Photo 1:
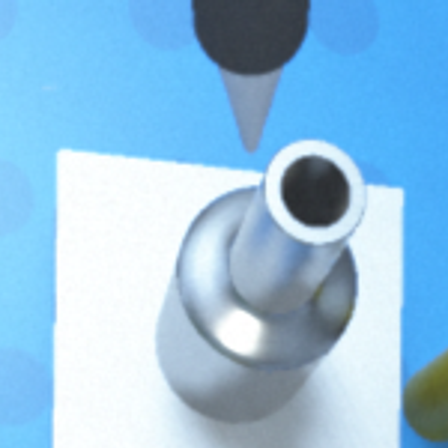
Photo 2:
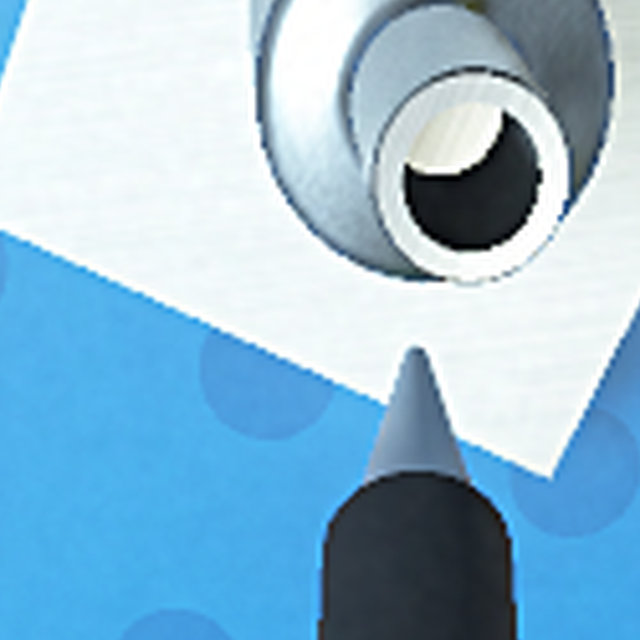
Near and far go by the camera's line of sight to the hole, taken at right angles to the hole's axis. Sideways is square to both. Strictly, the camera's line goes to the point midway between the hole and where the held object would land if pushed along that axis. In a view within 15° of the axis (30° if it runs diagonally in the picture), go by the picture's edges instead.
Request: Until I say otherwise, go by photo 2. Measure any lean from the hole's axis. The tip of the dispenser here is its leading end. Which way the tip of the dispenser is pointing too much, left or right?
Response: It points too much to the right.
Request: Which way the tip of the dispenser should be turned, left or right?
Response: It should be turned to the left.
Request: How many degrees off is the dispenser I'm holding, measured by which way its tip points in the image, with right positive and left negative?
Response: 8°
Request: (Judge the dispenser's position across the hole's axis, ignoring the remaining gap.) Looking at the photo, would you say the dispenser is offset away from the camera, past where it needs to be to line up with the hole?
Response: Yes
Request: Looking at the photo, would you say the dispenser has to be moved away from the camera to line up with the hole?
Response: No
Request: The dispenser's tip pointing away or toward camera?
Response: toward
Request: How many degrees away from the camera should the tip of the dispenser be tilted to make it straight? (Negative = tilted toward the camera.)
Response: 8°
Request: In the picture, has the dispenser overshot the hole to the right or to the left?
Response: It has overshot to the left.
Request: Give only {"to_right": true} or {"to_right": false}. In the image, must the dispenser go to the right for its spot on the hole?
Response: {"to_right": true}
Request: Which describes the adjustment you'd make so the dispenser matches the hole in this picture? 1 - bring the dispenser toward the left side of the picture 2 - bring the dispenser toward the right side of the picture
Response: 2
